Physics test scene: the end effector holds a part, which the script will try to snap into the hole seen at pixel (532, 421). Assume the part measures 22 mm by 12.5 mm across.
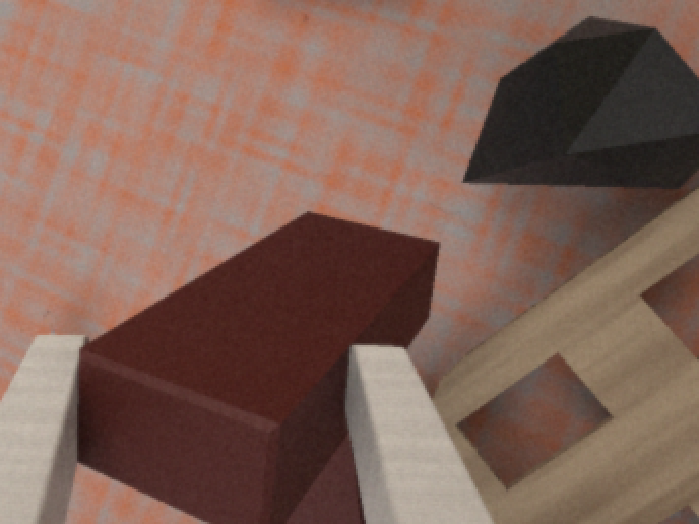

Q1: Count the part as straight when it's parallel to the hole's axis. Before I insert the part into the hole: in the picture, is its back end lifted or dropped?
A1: Dropped
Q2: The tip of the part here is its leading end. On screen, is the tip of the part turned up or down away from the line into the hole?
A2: up
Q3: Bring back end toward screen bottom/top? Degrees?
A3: Toward screen top, 11°
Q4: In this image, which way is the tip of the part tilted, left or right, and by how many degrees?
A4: Right, 11 degrees
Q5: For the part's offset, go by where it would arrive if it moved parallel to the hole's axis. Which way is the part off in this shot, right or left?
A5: It's off to the left.
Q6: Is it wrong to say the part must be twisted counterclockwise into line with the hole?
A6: No
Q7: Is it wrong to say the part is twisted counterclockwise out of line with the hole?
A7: Yes
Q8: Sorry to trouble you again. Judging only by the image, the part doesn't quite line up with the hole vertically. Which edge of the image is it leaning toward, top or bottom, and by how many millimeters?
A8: Top, 31 mm
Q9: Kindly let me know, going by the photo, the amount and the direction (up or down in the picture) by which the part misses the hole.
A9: Up, 31 mm
